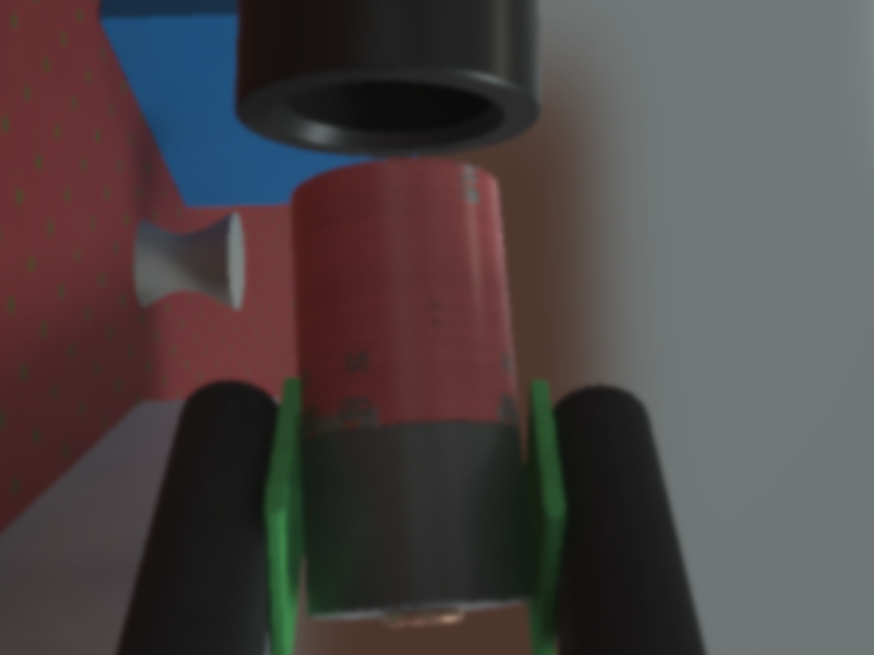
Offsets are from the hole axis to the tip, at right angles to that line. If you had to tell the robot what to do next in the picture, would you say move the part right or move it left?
I'd say move it left.
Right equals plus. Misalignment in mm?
0.7 mm
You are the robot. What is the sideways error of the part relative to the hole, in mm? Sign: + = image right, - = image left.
+0.7 mm
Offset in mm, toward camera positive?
7.4 mm
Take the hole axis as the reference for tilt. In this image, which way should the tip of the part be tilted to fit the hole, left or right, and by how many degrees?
Right, 4 degrees
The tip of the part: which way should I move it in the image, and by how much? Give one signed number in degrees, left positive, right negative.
-4°
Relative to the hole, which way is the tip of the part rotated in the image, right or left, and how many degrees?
Left, 4 degrees
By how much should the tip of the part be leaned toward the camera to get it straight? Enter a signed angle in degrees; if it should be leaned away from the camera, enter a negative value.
5°
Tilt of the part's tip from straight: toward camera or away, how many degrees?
Away, 5°
